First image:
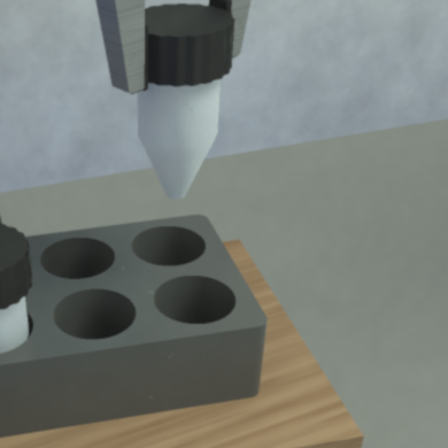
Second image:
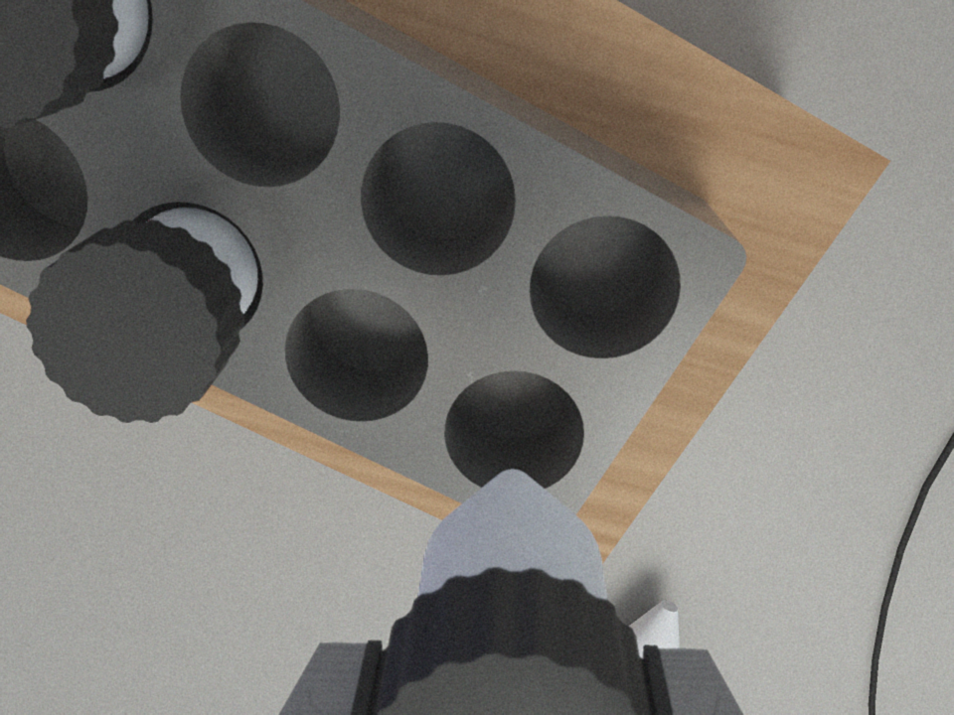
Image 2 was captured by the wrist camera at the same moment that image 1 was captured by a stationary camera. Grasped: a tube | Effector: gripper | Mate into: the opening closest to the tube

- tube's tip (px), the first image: (175, 194)
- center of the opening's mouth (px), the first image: (194, 298)
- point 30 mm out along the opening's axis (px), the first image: (197, 223)
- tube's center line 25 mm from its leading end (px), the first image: (177, 122)
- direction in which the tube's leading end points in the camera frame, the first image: [0.04, 0.81, 0.58]
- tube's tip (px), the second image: (512, 486)
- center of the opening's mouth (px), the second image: (514, 434)
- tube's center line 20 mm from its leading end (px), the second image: (512, 560)
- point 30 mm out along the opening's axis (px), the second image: (513, 517)
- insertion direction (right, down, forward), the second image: [0.04, -0.39, 0.92]
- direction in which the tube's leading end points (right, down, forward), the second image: [0.04, -0.39, 0.92]
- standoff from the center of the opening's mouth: 36.6 mm
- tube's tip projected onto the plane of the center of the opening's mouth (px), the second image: (513, 388)
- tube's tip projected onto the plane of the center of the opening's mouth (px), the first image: (173, 286)
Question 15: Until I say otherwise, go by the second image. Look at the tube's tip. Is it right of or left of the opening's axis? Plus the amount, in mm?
0.2 mm left
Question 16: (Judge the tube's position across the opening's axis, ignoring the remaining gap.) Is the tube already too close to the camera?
Yes
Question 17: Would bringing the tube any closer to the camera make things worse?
Yes
